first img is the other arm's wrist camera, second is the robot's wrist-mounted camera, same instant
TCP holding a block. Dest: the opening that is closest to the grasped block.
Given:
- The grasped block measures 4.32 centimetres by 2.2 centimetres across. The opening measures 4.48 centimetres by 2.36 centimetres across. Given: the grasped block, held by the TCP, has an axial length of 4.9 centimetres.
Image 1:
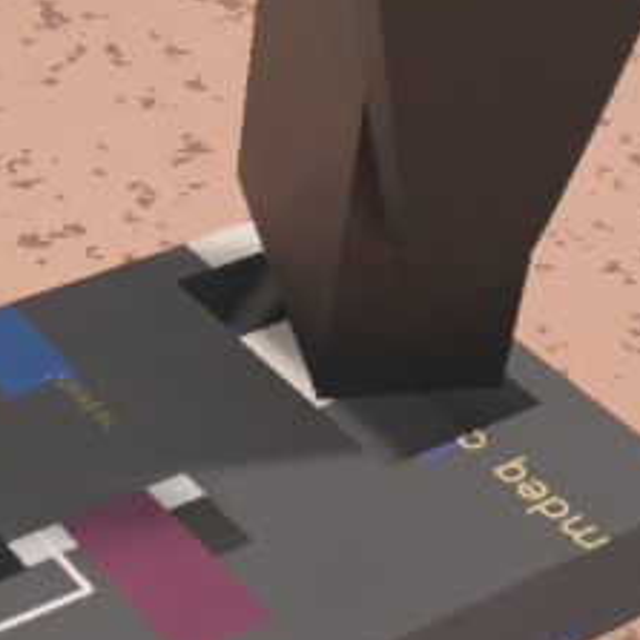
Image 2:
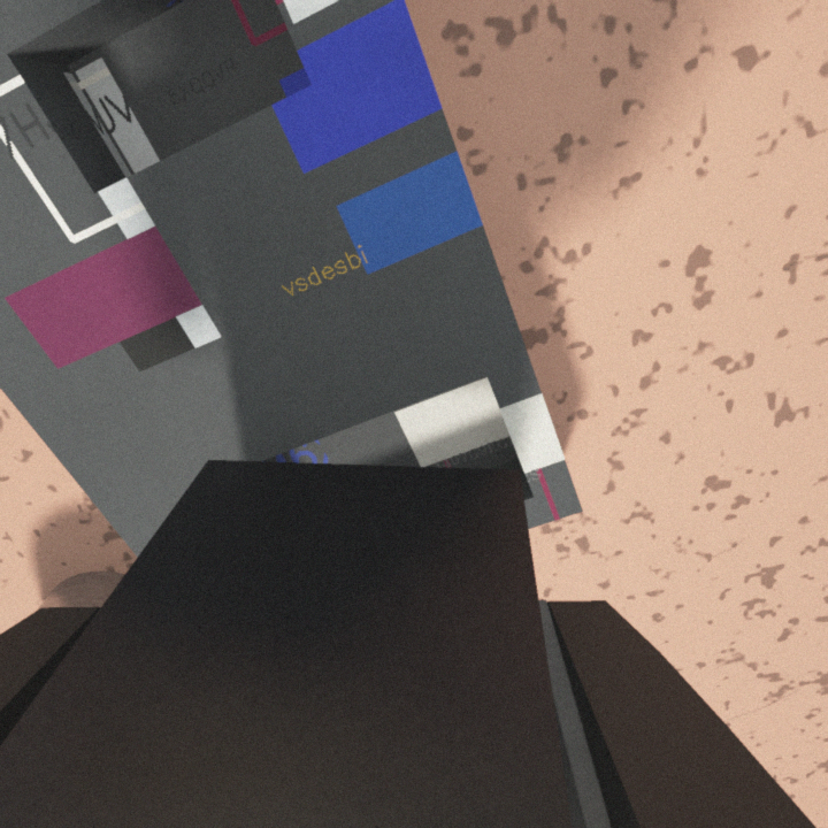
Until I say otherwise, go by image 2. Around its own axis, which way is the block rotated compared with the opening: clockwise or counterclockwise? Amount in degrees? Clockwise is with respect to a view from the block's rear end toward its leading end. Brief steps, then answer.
Across its leading end, its midline runs from (222, 521) to (514, 533)
Matched to the opening, that would run from (241, 562) to (506, 487)
So it's rolled about 22° clockwise
=> Clockwise, 22°
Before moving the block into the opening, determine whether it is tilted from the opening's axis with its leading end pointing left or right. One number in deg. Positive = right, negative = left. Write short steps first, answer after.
Leading end at (365, 527)
30 mm back along its center line: (318, 721)
If it were straight, that would be at (343, 715)
The difference has a component of 23.9 px left
At about 10.05 px/mm, that's 23.9 / 10.05 = 2.4 mm
Its rear end leans asin(2.4 / 30) = 5° that way, so its leading end points right
=> 5
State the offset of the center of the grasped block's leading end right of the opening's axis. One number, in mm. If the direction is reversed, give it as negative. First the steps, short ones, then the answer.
Leading end at (365, 527), opening at (381, 486)
Gap along the axis ≈ 10.9 mm
Pushed straight in, it lands at (370, 485)
Its miss has a component of 11.4 px left
Scale that way ≈ 6.11 px/mm
Offset = 11.4 / 6.11 = 1.9 mm
=> -1.9
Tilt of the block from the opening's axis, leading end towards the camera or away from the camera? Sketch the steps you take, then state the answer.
If it were straight, the block would be seen about 38° from end-on
It's seen about 41° from end-on
Its rear end leans 41 - 38 = 3° away from the camera, so its leading end points towards the camera
=> Towards
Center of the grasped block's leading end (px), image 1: (362, 276)
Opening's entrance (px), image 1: (353, 340)
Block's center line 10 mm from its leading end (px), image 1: (373, 209)
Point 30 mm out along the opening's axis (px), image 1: (371, 131)
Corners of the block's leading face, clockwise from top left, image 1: (235, 174), (402, 166), (502, 387), (317, 401)
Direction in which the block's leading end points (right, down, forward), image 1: [-0.11, 0.76, 0.65]
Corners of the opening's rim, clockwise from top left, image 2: (225, 474), (486, 375), (534, 497), (294, 577)
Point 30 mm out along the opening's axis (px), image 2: (369, 629)
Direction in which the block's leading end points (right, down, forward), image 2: [0.08, -0.48, 0.88]
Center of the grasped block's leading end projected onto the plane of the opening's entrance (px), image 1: (356, 349)
